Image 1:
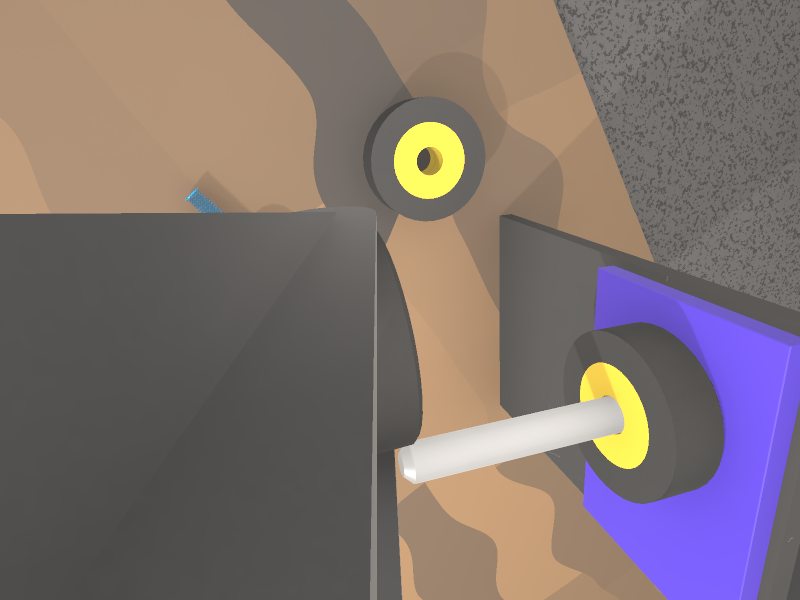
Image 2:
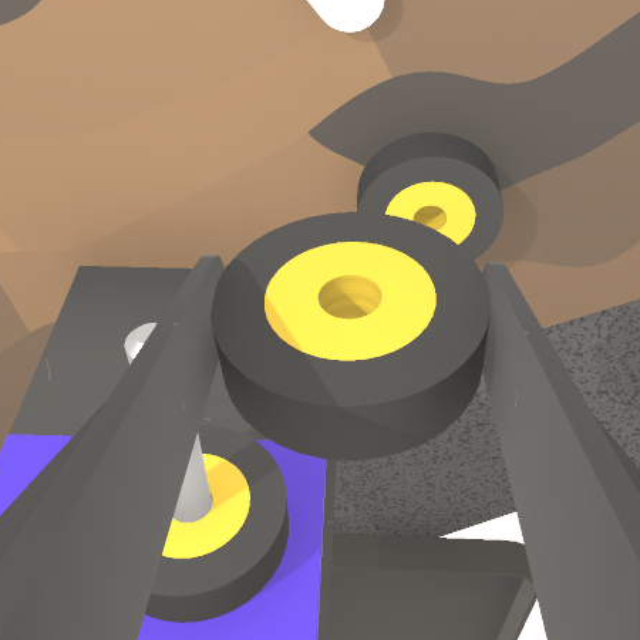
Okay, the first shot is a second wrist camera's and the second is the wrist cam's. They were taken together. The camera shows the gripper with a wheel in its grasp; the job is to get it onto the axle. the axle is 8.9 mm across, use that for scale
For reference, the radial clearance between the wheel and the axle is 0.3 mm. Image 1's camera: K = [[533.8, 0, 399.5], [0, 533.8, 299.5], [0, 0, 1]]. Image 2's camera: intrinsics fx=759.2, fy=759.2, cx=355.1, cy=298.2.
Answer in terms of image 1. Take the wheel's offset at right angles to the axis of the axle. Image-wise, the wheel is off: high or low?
High
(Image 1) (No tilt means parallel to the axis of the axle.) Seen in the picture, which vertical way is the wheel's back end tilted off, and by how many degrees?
Down, 2°
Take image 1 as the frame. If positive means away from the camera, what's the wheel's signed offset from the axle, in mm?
-22.5 mm
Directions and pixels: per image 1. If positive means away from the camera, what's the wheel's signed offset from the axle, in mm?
-22.5 mm
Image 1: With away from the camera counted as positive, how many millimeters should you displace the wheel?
22.5 mm
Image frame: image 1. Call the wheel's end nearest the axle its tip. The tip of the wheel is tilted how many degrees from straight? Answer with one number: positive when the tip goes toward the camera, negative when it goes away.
+2°
